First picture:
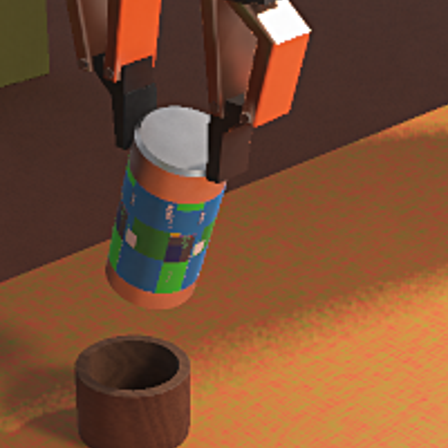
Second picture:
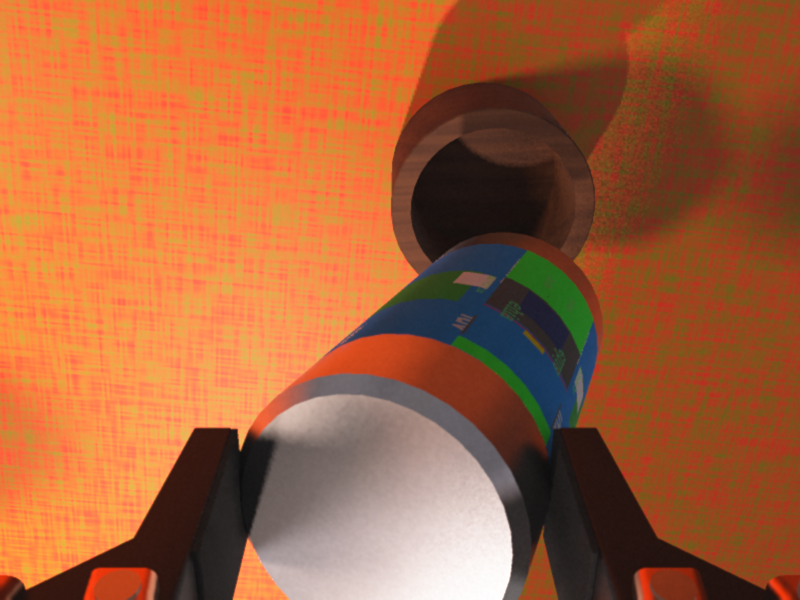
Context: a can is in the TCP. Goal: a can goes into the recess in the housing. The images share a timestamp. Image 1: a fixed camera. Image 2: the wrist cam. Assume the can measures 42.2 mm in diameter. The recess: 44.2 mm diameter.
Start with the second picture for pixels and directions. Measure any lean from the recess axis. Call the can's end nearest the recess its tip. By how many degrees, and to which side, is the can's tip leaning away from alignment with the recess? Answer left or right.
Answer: 17 degrees, right
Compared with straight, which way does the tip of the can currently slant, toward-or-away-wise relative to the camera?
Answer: Away from the camera
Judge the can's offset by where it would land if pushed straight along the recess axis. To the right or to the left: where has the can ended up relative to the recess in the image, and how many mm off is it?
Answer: To the left, 4.4 mm
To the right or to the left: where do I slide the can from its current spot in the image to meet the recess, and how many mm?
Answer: To the right, 4.4 mm
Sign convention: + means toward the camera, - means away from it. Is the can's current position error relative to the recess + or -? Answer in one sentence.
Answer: The error is -.
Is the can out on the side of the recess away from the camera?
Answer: Yes
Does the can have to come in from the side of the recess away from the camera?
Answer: Yes
